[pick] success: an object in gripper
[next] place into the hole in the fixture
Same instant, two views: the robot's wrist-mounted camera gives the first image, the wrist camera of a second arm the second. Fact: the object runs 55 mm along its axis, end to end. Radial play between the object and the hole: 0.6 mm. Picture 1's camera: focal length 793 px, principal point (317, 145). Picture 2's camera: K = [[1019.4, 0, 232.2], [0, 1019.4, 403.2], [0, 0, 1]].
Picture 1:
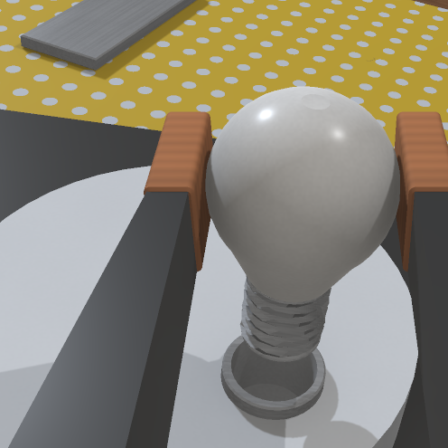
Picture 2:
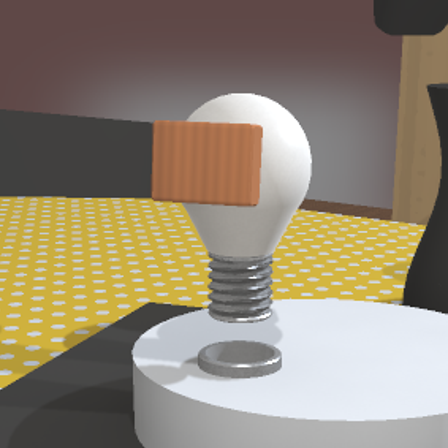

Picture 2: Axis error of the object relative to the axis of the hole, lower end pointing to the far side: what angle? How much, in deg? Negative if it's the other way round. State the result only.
0

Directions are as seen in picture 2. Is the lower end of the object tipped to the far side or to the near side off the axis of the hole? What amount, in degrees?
0°

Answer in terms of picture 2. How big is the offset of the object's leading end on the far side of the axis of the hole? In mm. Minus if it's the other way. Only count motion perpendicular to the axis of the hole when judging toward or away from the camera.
-0.3

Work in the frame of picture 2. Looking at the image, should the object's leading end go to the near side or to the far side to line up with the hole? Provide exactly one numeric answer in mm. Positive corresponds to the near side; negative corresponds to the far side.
-0.3

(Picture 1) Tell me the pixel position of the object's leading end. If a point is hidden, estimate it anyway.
(281, 331)

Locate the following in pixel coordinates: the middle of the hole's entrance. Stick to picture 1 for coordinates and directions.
(274, 365)

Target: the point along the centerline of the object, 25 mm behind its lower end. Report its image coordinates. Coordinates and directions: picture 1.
(295, 238)

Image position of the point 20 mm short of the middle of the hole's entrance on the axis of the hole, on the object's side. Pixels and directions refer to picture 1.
(284, 297)

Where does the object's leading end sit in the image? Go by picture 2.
(240, 314)

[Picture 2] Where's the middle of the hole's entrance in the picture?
(240, 352)

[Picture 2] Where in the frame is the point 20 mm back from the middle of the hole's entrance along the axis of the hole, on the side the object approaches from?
(240, 277)

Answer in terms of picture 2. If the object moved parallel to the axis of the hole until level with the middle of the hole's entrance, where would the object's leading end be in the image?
(239, 352)

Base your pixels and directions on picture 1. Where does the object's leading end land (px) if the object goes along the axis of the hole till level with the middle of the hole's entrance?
(276, 365)

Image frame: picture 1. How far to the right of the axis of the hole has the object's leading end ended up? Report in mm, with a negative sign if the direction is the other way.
0.3
